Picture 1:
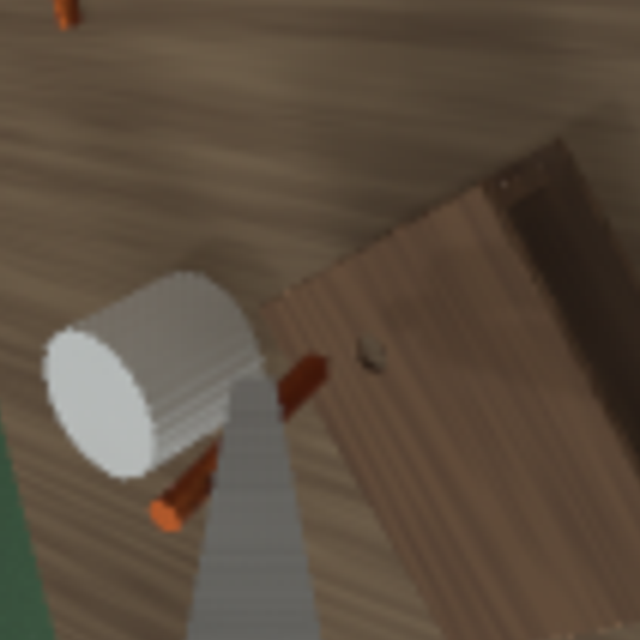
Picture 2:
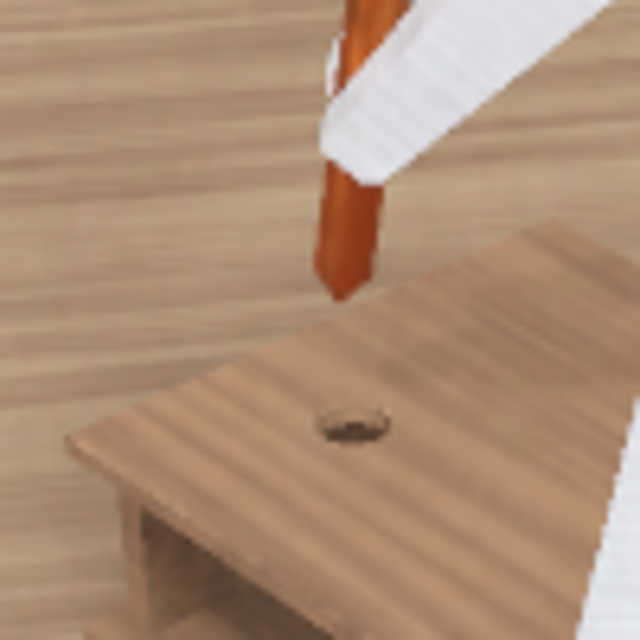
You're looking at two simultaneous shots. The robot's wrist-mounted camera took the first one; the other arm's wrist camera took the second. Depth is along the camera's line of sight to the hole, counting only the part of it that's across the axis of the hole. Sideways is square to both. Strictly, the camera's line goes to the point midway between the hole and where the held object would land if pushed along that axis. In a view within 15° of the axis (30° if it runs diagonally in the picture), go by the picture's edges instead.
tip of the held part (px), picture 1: [325, 358]
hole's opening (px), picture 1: [370, 353]
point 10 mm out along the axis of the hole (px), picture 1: [329, 380]
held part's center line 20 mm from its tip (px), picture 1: [250, 432]
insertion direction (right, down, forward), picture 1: [0.68, -0.38, 0.63]
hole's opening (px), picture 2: [353, 422]
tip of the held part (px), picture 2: [339, 299]
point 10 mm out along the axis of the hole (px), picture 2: [348, 321]
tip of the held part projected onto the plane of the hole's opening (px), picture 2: [343, 399]
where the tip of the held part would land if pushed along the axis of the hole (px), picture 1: [366, 331]
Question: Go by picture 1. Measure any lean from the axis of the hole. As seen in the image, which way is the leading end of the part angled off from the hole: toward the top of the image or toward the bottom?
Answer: top
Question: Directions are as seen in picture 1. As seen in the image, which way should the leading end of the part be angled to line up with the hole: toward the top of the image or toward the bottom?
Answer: bottom
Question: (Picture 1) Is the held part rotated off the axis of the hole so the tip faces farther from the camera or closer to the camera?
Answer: farther
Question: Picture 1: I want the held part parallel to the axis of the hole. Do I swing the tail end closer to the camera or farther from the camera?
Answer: farther
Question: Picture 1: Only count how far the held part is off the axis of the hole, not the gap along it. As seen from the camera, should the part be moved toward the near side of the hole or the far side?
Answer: far
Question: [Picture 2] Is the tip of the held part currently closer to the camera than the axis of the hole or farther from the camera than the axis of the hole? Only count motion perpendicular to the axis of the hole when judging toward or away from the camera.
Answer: farther
